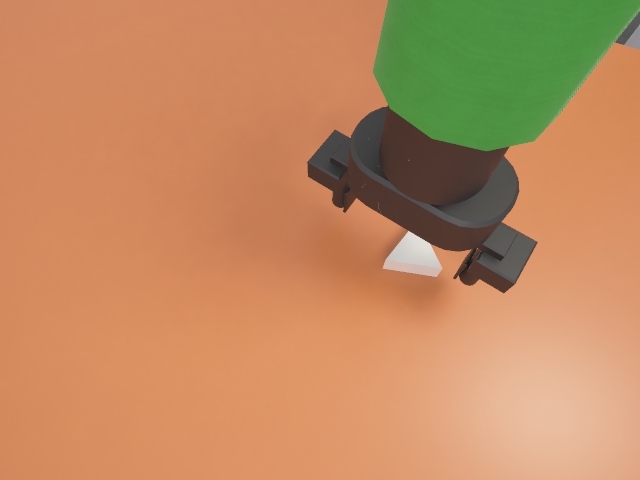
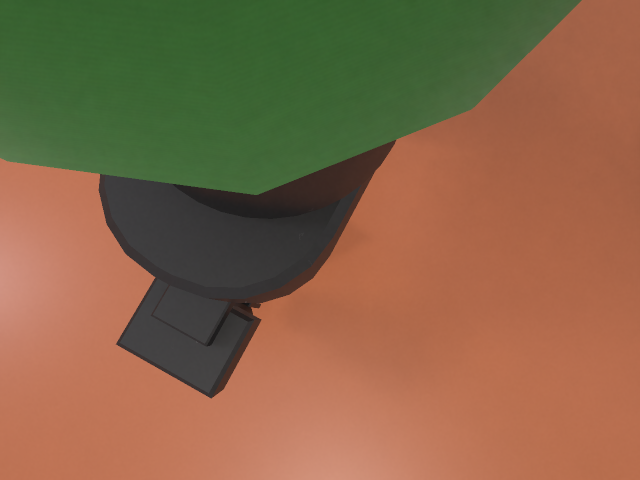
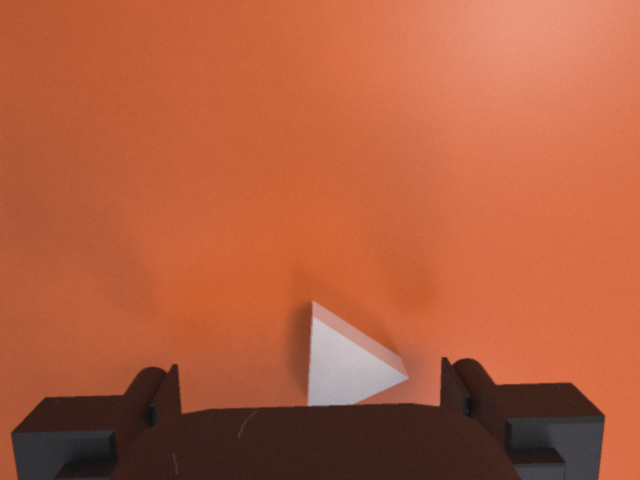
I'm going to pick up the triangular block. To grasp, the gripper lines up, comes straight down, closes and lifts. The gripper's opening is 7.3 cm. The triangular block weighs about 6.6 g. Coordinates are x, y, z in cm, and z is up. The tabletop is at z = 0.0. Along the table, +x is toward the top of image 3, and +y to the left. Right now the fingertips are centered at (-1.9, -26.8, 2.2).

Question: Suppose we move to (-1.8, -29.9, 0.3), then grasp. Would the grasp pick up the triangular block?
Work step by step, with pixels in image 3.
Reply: Open fingertips: (292, 357) and (521, 351)
Their height above the table: 0.3 cm
Way in: clear.
The fingers overlap it by 1.1 cm from their tips.
Width at the pads: 2.8 cm
Once gripped, the pads press on it head-on.
Weight: about 6.6 g
Center of mass: (341, 363), 0.4 cm horizontally from the middle of where it's gripped
The pads can hold that.
Answer: Yes.
